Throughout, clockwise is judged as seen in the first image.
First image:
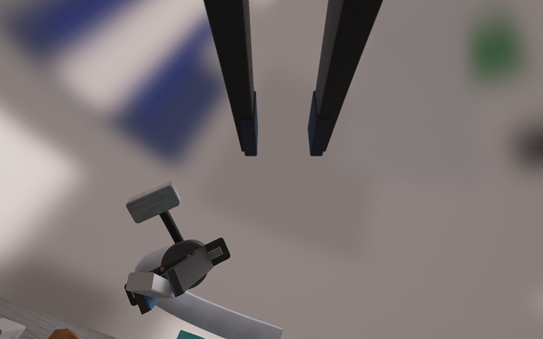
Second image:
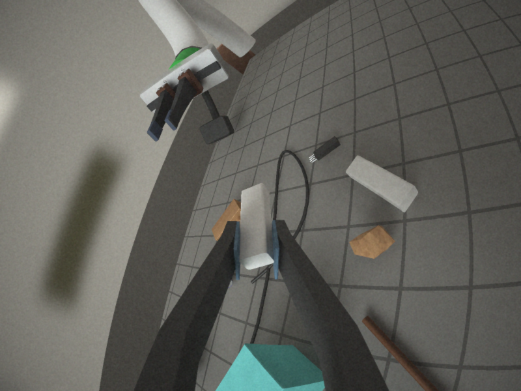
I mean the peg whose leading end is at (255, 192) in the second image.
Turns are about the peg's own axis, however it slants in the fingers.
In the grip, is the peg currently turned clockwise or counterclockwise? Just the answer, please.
Clockwise
